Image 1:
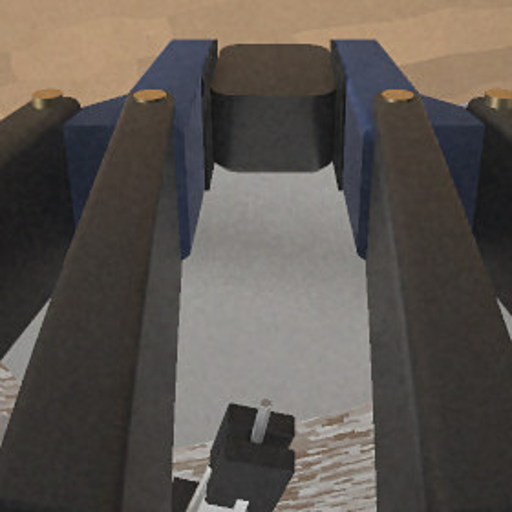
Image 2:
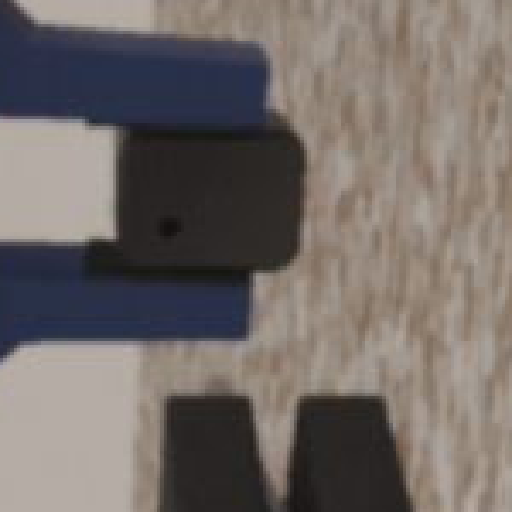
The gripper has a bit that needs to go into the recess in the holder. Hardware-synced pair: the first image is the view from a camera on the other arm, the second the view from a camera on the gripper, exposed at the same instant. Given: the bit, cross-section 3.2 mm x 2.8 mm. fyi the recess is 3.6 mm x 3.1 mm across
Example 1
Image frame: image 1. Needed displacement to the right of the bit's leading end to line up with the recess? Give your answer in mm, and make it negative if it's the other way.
-1.8
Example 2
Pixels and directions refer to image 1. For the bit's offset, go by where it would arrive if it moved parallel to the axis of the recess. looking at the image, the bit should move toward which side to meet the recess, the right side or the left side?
the left side
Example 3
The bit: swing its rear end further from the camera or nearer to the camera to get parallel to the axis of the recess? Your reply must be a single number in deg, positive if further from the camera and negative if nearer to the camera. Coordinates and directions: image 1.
-8
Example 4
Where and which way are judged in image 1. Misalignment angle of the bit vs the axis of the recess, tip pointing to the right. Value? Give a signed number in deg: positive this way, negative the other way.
9
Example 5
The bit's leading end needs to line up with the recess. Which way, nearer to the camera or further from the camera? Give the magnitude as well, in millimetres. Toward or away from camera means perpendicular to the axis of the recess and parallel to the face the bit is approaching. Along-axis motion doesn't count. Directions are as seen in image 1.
0.4 mm further
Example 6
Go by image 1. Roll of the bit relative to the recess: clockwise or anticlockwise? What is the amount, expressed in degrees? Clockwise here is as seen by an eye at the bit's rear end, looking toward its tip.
Unclear from this view: somewhere between 1 deg anticlockwise and 39 deg anticlockwise. I'd look again from closer, or from another side.
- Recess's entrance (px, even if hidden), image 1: (254, 155)
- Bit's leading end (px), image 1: (266, 403)
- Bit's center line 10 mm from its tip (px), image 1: (260, 424)
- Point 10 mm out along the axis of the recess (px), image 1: (254, 199)
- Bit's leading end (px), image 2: (215, 387)
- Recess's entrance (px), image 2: (171, 228)
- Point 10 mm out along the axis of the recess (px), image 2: (176, 247)
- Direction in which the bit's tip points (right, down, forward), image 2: [-0.13, -0.54, 0.83]
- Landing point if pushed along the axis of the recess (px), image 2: (169, 216)
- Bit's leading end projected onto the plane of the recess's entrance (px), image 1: (263, 156)
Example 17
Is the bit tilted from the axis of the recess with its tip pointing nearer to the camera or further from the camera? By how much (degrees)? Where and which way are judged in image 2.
Hard to tell from this view: somewhere between 28 deg nearer and 1 deg further. I'd look again from closer, or from another side.
